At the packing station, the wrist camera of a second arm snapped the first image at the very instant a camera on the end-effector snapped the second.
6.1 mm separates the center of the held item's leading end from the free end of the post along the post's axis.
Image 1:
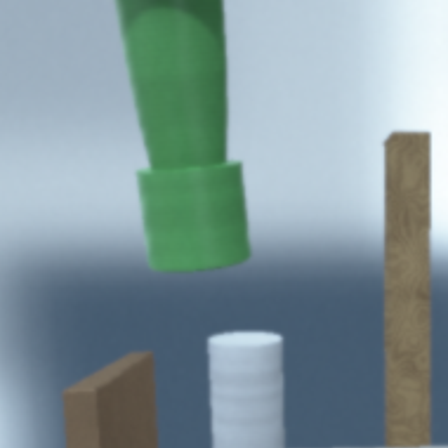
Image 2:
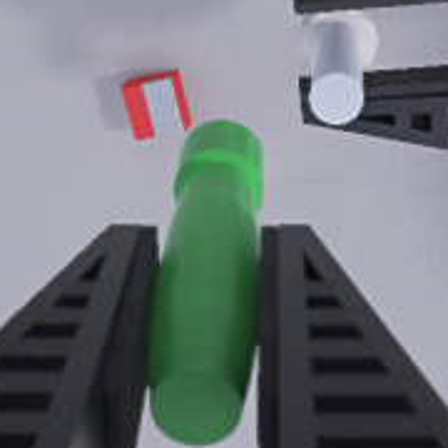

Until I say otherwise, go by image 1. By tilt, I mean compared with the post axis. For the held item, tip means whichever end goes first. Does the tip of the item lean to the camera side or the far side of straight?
It leans to the far side, by 3°.
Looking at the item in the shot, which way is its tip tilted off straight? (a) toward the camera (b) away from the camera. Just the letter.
b
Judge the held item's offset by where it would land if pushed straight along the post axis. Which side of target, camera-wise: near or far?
Far.
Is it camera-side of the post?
No.
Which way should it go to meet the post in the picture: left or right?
Right
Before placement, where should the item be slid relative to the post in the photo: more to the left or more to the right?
It should be slid more to the right.
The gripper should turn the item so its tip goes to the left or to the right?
So the tip goes to the left.
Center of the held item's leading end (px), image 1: [200, 262]
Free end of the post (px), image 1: [245, 338]
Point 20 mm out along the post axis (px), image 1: [238, 139]
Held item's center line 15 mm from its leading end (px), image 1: [184, 130]
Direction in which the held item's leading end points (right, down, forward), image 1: [0.08, 0.92, 0.37]
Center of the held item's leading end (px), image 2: [222, 158]
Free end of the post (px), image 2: [336, 99]
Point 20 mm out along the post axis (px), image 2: [335, 144]
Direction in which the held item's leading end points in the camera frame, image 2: [0.04, -0.42, 0.90]
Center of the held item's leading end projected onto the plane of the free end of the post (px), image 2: [226, 144]
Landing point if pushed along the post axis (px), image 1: [202, 313]
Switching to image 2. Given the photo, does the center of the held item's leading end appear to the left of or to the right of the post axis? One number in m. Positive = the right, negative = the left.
-0.0149
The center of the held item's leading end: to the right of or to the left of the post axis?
Left
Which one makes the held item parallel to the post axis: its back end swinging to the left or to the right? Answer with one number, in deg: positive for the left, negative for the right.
4
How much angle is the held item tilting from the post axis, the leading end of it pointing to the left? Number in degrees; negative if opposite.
4
